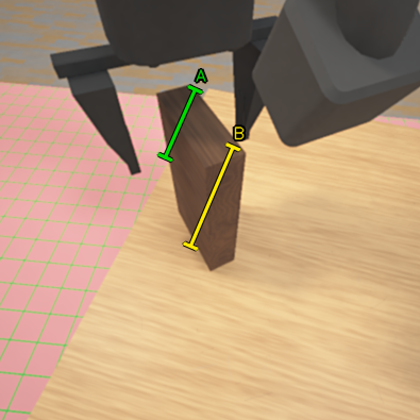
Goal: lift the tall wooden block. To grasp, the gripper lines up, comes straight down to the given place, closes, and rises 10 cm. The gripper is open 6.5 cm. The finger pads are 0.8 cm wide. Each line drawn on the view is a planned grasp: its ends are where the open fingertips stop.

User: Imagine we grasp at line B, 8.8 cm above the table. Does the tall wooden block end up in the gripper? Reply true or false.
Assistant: false
